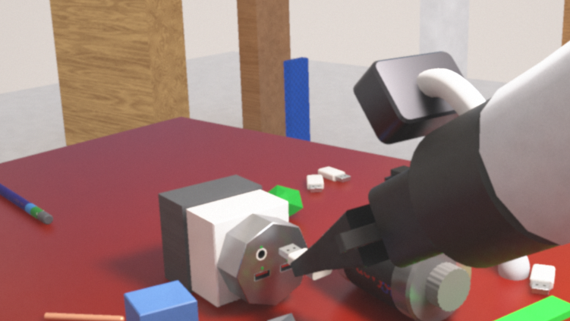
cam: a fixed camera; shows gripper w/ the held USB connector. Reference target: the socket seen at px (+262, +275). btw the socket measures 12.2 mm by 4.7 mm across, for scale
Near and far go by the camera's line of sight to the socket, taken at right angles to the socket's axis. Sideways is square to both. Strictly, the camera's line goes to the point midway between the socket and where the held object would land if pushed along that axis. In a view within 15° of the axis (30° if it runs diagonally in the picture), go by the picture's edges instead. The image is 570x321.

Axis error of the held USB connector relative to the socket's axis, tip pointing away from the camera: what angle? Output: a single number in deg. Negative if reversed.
-5.7

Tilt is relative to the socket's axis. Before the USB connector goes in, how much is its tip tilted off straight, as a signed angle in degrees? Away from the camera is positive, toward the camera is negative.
-5.7°

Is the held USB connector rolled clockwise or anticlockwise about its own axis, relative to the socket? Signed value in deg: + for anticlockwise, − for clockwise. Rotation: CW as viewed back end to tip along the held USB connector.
0.0

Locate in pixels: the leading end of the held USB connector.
(285, 248)

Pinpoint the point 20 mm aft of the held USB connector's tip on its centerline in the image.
(304, 260)

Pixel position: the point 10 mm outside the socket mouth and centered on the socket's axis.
(270, 280)

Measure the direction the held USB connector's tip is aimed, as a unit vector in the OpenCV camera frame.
[-0.68, -0.30, 0.67]

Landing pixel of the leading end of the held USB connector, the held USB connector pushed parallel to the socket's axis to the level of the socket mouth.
(276, 244)

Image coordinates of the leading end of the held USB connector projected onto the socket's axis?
(271, 280)

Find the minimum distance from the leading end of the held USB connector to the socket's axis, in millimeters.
22.9
